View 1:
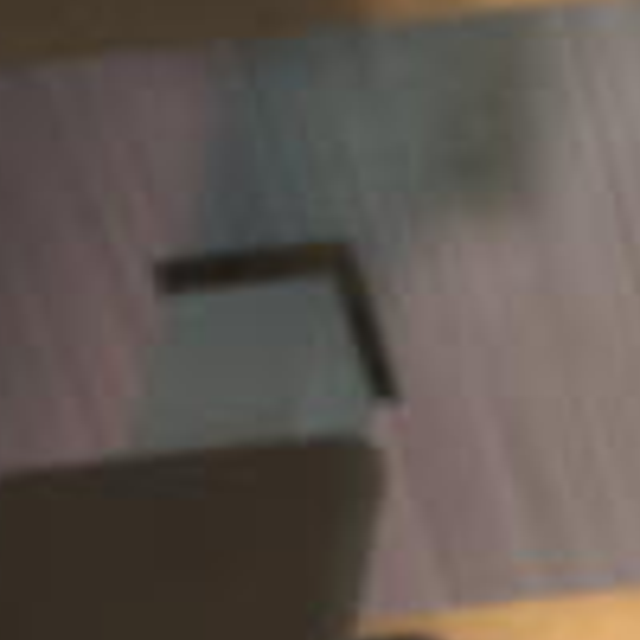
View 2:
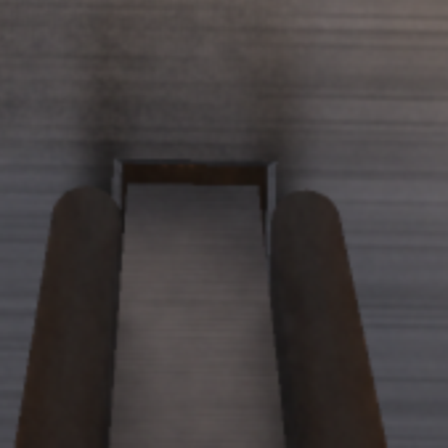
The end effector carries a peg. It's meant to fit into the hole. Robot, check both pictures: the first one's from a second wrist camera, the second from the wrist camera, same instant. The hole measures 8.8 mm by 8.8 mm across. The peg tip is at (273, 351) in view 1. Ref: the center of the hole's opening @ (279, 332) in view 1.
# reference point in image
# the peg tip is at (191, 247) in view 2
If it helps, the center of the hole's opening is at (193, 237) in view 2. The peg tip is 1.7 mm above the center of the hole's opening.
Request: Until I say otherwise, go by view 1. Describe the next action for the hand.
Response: It's lined up and straight, so guide it straight in.

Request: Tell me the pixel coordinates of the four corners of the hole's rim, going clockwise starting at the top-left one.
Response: (160, 267), (345, 245), (394, 395), (216, 415)

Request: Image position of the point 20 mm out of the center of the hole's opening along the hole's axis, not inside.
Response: (208, 615)

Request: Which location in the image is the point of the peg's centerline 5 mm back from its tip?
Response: (256, 418)

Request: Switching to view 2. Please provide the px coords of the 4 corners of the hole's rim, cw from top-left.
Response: (121, 165), (268, 168), (264, 308), (118, 306)

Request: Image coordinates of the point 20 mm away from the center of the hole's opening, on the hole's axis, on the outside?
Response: (195, 370)

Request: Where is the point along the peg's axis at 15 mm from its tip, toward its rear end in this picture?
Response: (192, 345)

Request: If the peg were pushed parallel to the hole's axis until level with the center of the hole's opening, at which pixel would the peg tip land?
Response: (191, 237)

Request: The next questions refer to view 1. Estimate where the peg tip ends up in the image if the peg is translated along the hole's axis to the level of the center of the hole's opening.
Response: (278, 329)

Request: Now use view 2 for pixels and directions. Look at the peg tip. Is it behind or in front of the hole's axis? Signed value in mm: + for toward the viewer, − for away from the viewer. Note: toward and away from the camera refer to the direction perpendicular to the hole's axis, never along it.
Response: 0

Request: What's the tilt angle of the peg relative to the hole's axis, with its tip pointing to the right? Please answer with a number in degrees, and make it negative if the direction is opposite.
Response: 0

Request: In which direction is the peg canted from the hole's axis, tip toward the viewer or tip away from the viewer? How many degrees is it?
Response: 0 deg
